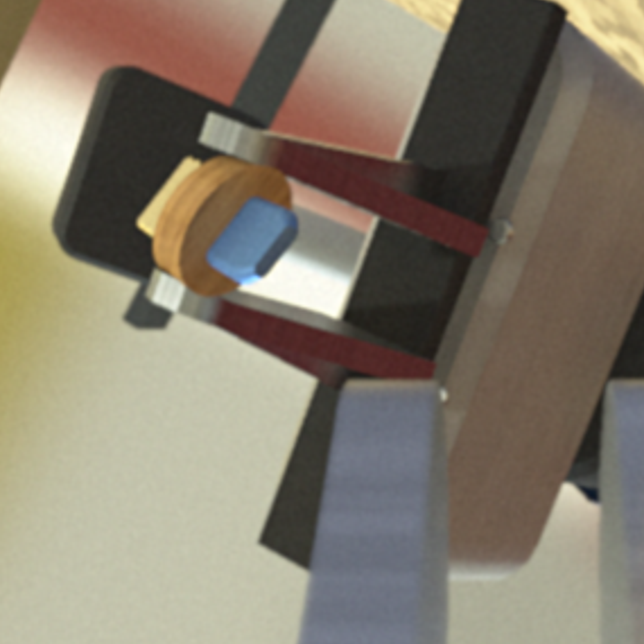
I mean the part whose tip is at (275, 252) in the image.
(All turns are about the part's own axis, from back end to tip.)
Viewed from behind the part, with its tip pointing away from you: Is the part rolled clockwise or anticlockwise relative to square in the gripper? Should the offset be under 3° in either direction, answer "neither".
anticlockwise
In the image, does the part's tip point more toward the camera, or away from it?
toward
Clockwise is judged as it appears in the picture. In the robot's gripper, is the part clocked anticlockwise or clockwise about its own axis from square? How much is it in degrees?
19° clockwise
